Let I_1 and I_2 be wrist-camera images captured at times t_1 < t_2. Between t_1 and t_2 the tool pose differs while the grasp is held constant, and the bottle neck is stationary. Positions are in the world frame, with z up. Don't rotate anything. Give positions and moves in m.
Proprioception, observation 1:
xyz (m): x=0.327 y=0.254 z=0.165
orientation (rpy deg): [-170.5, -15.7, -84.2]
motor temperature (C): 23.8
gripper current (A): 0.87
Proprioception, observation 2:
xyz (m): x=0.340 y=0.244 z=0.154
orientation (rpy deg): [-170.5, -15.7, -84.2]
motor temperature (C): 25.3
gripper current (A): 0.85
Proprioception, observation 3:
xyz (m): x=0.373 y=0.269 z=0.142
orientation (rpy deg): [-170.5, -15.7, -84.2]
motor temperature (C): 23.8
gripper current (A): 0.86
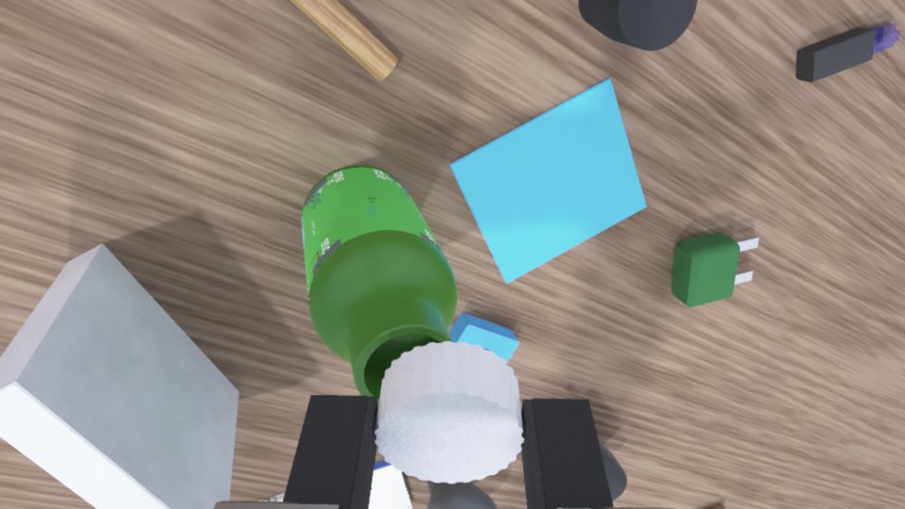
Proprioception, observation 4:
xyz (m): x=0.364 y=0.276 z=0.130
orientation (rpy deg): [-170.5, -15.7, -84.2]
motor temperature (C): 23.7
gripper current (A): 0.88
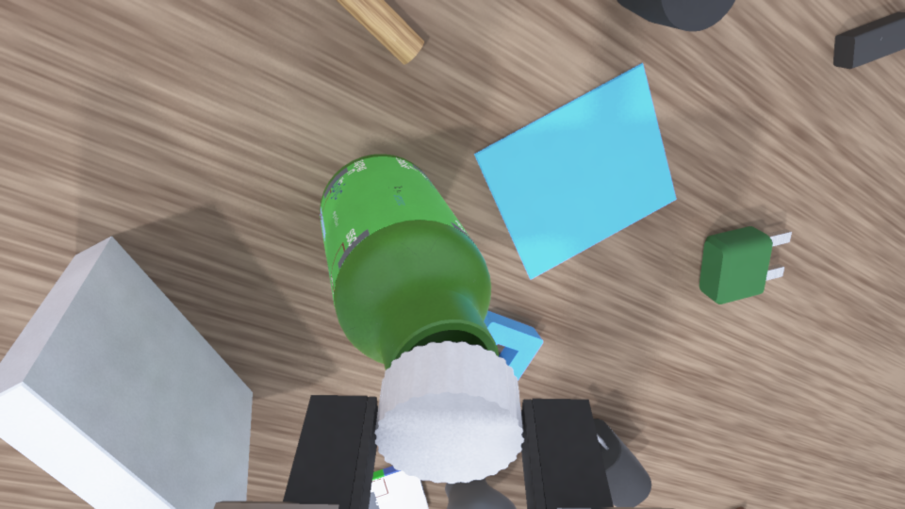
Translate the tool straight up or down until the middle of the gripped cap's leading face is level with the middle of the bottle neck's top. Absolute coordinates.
x=0.364 y=0.276 z=0.123
